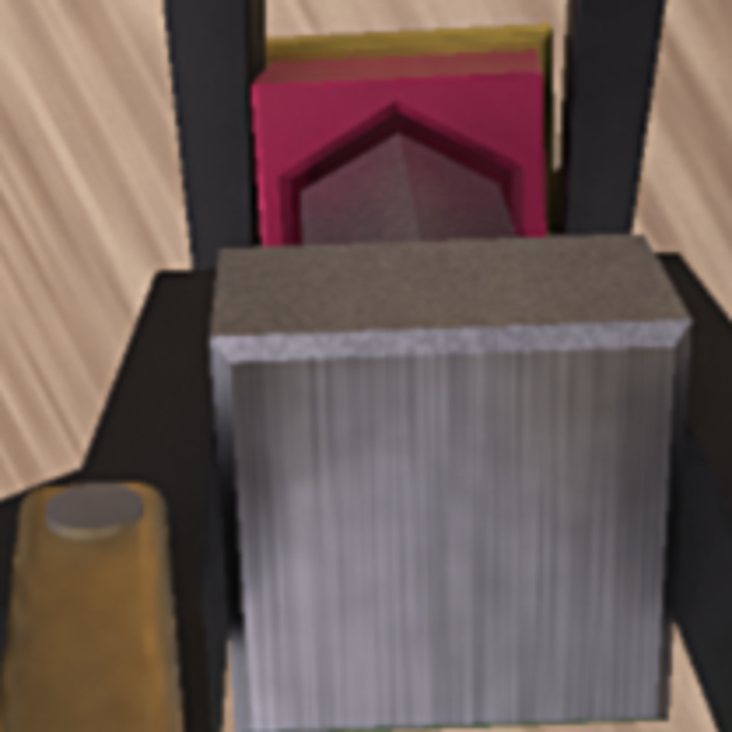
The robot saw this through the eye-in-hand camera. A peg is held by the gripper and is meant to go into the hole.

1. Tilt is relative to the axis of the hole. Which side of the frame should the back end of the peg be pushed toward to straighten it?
Left
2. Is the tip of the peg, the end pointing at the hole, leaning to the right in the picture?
No
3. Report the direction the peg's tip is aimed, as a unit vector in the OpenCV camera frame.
[-0.01, -0.40, 0.92]
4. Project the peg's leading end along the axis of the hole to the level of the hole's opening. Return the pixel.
(402, 234)
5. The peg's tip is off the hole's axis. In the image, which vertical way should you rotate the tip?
Down
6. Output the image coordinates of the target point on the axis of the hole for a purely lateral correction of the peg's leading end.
(401, 247)
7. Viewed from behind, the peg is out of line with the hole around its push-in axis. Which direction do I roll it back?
Counterclockwise
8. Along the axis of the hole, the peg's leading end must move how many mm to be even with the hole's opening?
Unclear when looking along the axis: roughly 0 to 16 mm. A side view would help.
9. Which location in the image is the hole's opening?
(402, 239)
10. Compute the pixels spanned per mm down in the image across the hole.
12.1
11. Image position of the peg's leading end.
(400, 241)
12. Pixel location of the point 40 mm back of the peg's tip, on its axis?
(440, 474)
